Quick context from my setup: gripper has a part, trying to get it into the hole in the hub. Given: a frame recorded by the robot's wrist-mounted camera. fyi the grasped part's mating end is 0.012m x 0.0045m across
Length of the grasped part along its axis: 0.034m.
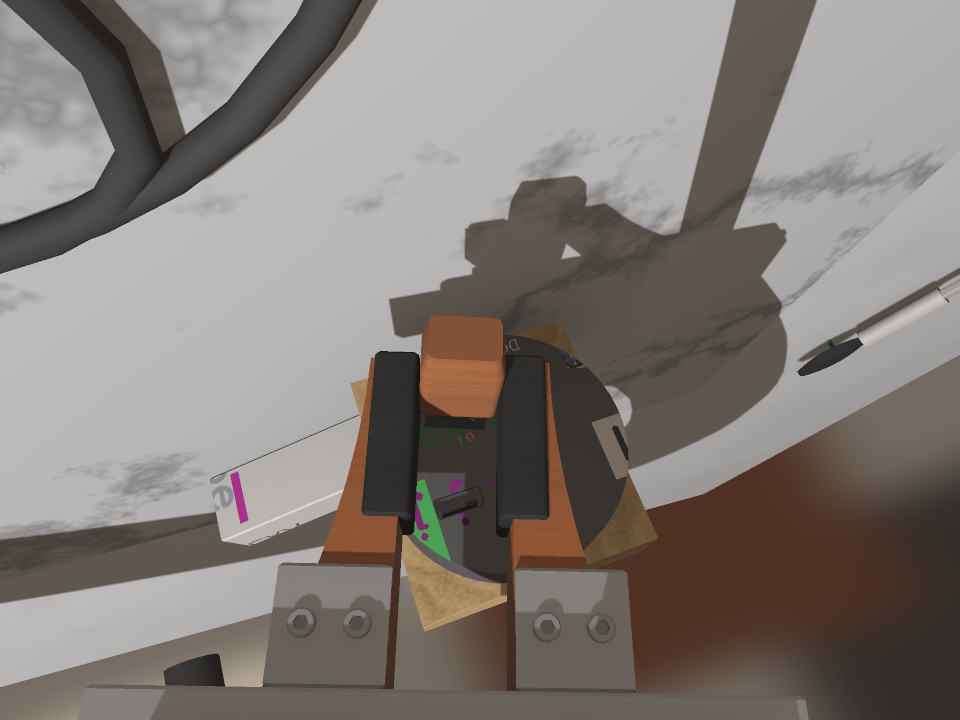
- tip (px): [454, 418]
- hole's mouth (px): [459, 502]
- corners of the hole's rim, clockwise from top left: [434, 501], [477, 486], [483, 503], [439, 518]
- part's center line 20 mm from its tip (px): [460, 376]
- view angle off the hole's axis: 14°
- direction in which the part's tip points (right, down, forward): [-0.08, 0.44, 0.89]
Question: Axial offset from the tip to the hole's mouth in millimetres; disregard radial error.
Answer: Unclear from nearly end-on: about 40 to 60 mm. A side view would help.
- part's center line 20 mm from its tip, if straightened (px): [455, 378]
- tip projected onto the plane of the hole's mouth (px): [452, 486]
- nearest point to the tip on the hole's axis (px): [463, 438]
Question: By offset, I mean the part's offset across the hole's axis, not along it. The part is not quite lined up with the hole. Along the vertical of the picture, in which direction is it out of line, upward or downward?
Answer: Upward
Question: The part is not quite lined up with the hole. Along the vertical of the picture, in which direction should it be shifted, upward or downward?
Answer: Downward
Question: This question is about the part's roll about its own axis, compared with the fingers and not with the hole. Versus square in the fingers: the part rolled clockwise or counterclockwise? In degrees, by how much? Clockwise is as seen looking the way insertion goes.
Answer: 0°
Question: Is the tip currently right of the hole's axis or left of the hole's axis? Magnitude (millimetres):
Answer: 2 mm left
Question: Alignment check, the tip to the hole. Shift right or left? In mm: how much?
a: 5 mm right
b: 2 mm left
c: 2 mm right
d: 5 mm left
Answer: c
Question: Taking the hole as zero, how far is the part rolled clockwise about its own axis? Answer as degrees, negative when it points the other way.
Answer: 20
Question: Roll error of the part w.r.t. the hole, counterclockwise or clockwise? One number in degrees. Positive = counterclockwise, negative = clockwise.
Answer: -20
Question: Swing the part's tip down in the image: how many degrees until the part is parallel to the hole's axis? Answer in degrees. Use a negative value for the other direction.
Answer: -1
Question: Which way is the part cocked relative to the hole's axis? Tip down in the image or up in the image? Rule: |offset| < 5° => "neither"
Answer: neither
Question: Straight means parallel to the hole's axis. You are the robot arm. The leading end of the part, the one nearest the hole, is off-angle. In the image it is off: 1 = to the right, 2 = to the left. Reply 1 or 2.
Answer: 2
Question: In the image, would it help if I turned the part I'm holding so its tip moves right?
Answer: Yes
